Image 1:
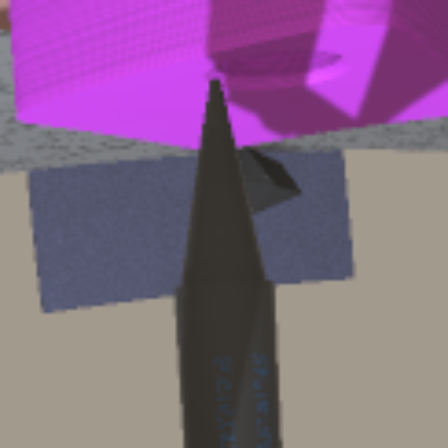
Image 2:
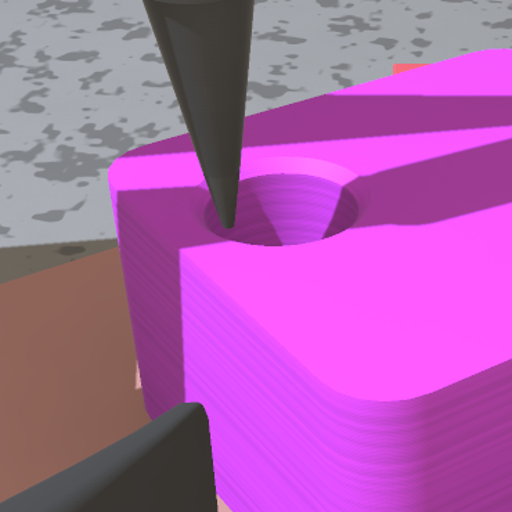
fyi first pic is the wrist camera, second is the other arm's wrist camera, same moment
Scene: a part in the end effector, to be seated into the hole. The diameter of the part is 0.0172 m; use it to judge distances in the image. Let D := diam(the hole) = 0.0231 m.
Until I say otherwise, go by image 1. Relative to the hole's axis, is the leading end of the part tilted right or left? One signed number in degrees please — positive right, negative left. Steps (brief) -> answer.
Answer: Leading end at (215, 79)
50 mm back along its center line: (228, 360)
If it were straight, that would be at (242, 359)
The difference has a component of 14.1 px left
At about 5.8 px/mm, that's 14.1 / 5.8 = 2.4 mm
Its rear end leans asin(2.4 / 50) = 3° that way, so its leading end points right
Answer: 3
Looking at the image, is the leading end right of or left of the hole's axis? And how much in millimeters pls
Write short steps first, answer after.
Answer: Leading end at (215, 79), hole at (278, 71)
Gap along the axis ≈ 2.7 mm
Pushed straight in, it lands at (213, 65)
Its miss has a component of 64.3 px left
Scale that way ≈ 5.72 px/mm
Offset = 64.3 / 5.72 = 11.2 mm
Answer: left, 11.2 mm
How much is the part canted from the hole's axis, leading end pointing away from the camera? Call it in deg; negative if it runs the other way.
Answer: 1
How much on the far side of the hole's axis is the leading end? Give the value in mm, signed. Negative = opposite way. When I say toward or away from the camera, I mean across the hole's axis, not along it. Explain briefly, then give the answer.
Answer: Image 1: leading end at (215, 79), hole at (278, 71)
Image 2: leading end at (228, 225), hole at (280, 199)
Let g be the gap along the axis, d the offset away from image 1's camera, and s the offset to the right in image 1
s ≈ -11.2 mm
In image 1 it looks 0.4 mm out along the axis: 0.96 g + 0.26 d + 0.01 s = 0.4
In image 2 it looks -7.6 mm across the axis (right is positive): 1.0 d - 0.04 s = -7.6
Solving: g = 2.7 mm, d = -8.0 mm
Answer: -8.0
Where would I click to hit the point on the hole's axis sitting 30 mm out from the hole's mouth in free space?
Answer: (293, 227)
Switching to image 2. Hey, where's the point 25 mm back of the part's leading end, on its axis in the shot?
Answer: (207, 61)
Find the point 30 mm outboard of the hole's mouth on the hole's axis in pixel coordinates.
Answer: (266, 3)
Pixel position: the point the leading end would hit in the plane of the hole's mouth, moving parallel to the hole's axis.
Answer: (230, 241)
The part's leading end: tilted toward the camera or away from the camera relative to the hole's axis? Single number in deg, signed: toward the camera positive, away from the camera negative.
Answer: -3
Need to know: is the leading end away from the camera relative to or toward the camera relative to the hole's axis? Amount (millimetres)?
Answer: toward, 11.3 mm
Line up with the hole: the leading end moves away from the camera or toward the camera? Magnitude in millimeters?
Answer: away, 11.3 mm
